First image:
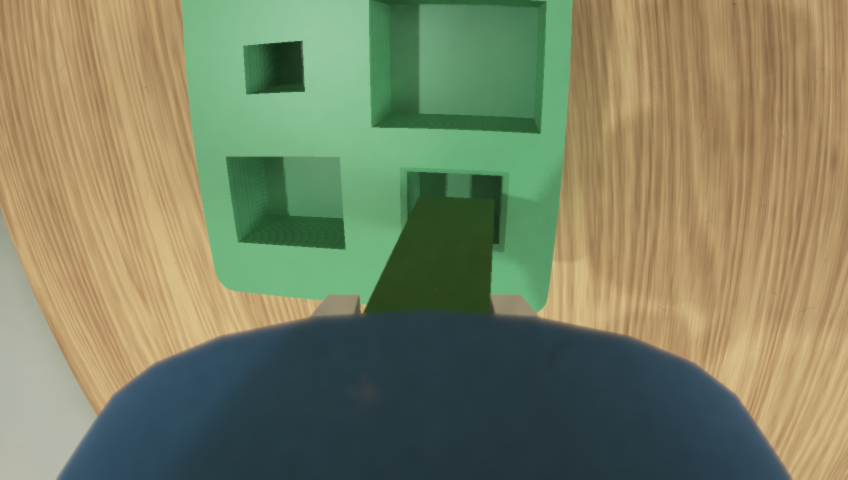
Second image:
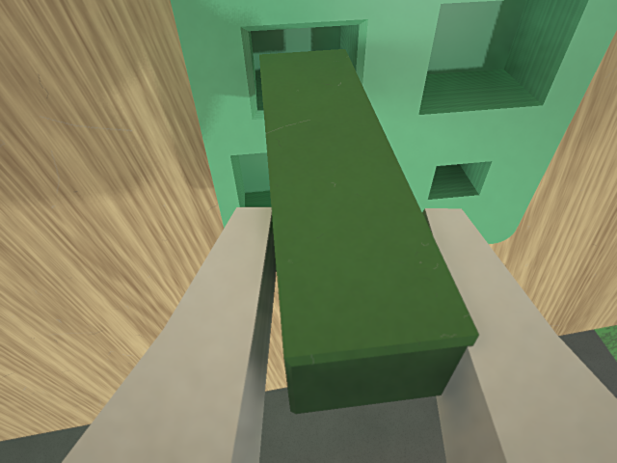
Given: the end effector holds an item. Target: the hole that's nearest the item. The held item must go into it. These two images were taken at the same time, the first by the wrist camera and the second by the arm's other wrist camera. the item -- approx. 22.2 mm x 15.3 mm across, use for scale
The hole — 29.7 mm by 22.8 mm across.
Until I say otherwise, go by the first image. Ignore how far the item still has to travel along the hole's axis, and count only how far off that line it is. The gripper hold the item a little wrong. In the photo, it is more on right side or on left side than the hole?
Right side
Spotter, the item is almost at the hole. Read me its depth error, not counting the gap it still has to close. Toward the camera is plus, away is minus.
-0.7 mm
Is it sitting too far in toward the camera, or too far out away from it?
Too far out away from it
